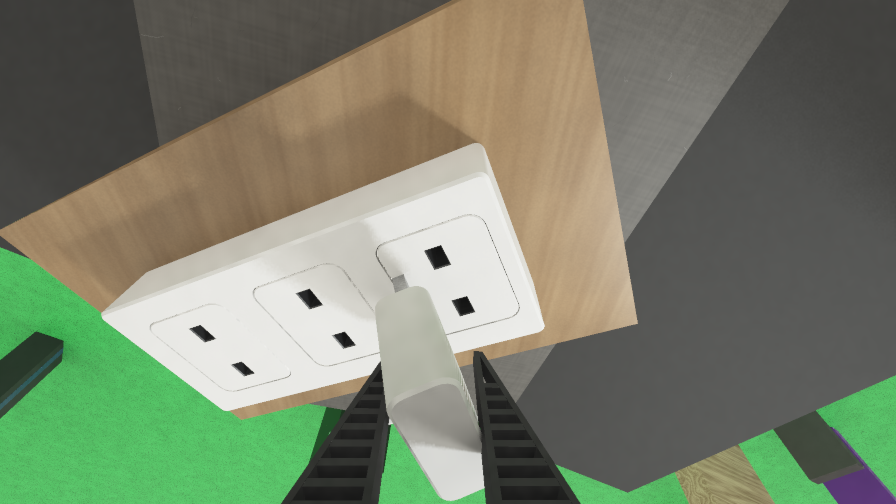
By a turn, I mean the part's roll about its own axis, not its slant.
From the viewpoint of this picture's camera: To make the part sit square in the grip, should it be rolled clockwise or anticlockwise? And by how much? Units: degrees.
18.2° clockwise
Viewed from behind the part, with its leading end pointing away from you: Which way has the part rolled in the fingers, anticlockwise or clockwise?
Anticlockwise
